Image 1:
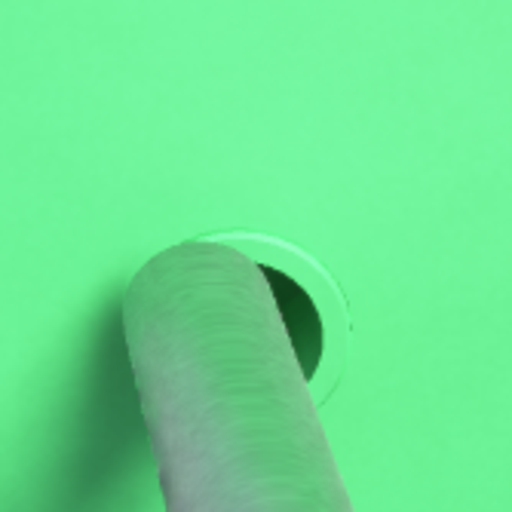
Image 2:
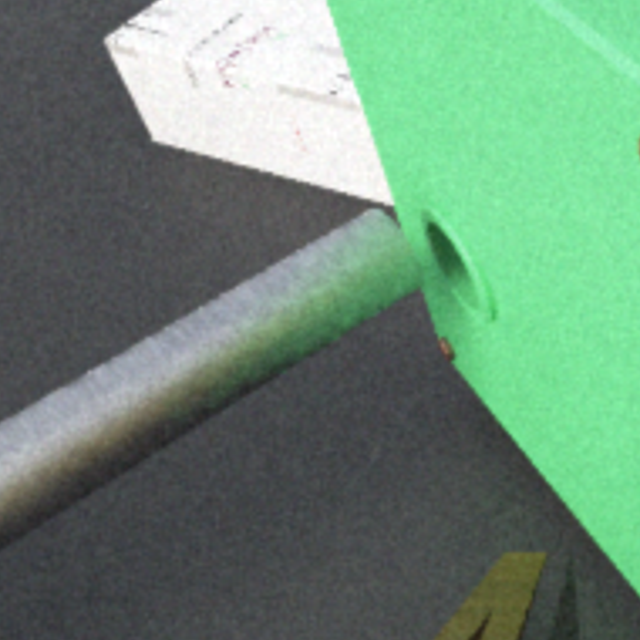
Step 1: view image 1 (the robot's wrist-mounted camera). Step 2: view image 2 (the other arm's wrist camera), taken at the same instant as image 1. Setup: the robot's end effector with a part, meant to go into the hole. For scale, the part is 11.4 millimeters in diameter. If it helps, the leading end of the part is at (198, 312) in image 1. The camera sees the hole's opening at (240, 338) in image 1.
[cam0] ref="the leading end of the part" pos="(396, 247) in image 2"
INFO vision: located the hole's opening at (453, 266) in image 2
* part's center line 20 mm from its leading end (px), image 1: (231, 420)
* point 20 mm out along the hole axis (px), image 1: (236, 446)
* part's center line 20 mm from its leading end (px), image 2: (252, 334)
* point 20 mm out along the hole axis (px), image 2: (305, 340)
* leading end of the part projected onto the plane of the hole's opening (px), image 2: (434, 229)
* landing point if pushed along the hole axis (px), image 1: (199, 286)
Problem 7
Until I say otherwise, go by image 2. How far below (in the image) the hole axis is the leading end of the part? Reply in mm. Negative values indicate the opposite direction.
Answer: -5.3
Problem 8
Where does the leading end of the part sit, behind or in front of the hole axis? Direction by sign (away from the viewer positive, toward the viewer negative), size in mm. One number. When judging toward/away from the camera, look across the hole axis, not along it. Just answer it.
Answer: -0.6
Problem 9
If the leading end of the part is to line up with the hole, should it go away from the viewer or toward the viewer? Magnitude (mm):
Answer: 0.6 mm away
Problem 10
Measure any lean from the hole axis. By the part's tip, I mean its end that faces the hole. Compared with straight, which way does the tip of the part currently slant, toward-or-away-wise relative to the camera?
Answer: Away from the camera
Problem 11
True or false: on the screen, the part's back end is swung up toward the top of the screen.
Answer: False
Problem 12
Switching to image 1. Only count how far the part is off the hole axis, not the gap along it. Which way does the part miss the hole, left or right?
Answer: left
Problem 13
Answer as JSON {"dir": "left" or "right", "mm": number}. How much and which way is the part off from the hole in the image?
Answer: {"dir": "left", "mm": 3.3}
